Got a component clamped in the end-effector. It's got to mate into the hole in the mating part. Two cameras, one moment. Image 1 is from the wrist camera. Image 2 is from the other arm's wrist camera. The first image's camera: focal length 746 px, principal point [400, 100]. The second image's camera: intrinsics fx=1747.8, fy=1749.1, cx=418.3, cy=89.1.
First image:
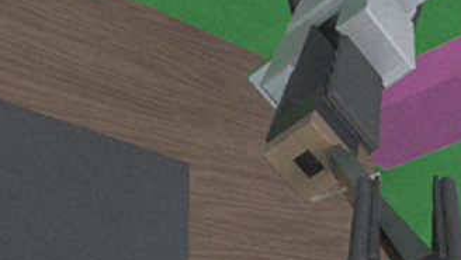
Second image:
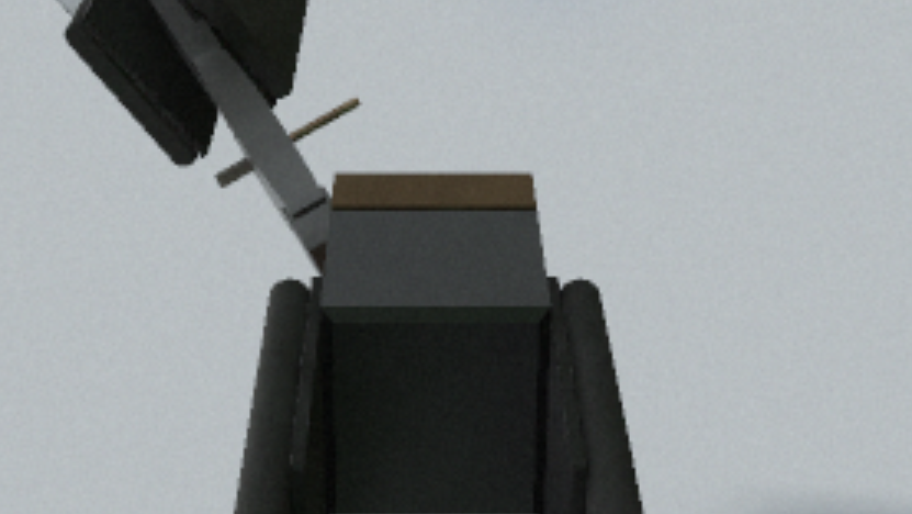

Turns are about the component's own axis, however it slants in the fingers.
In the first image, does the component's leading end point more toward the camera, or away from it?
away
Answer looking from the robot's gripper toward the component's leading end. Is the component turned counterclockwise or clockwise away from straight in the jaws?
counterclockwise
